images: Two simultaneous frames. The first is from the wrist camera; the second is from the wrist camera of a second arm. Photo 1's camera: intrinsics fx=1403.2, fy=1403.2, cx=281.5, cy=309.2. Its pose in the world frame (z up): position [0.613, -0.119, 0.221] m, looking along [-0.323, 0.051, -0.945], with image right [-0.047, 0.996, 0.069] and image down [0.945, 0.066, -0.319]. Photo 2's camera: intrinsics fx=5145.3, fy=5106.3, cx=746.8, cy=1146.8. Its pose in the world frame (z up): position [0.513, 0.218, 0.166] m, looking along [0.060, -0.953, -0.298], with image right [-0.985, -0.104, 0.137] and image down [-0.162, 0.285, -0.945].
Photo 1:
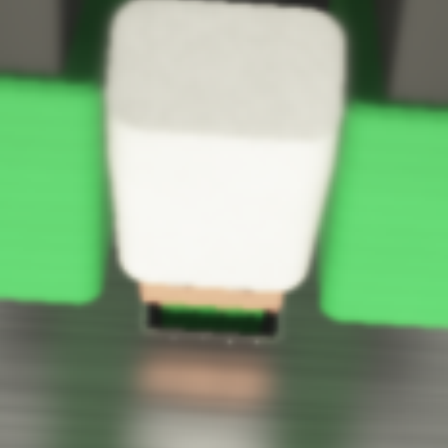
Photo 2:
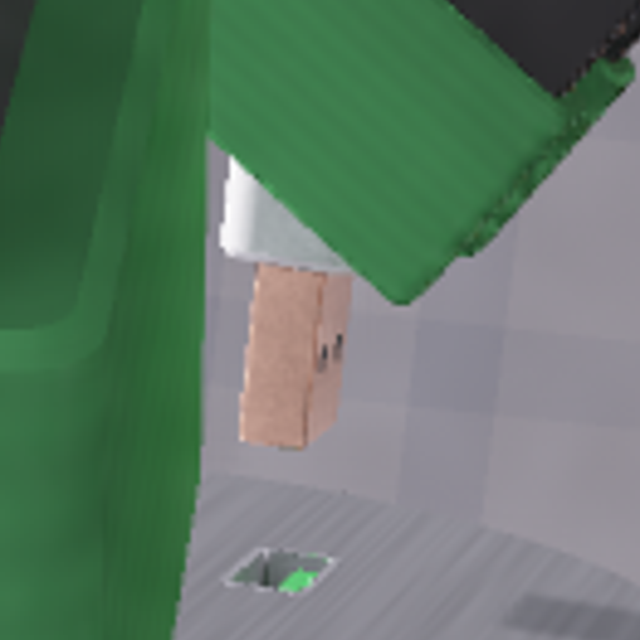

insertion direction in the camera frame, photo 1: [-0.07, 0.32, 0.95]
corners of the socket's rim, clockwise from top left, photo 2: (228, 581), (265, 549), (334, 560), (299, 592)
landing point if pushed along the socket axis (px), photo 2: (272, 568)
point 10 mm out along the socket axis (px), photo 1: (215, 272)
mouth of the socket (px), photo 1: (212, 308)
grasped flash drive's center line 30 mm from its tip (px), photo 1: (222, 131)
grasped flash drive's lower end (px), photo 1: (212, 282)
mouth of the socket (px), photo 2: (282, 570)
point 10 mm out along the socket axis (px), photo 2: (298, 424)
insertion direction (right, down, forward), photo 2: [-0.14, 0.94, 0.30]
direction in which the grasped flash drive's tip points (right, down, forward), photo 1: [-0.07, 0.32, 0.95]
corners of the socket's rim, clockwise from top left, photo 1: (149, 280), (279, 289), (276, 337), (145, 328)
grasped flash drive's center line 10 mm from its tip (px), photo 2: (304, 284)
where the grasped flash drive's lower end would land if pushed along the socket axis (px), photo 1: (210, 315)
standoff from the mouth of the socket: 9 mm
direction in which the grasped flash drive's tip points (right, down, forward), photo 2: [-0.14, 0.94, 0.30]

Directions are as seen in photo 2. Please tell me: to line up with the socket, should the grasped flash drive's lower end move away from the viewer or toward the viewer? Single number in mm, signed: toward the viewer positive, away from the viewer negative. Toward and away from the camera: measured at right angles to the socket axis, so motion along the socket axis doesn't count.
0
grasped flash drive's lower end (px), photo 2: (287, 432)
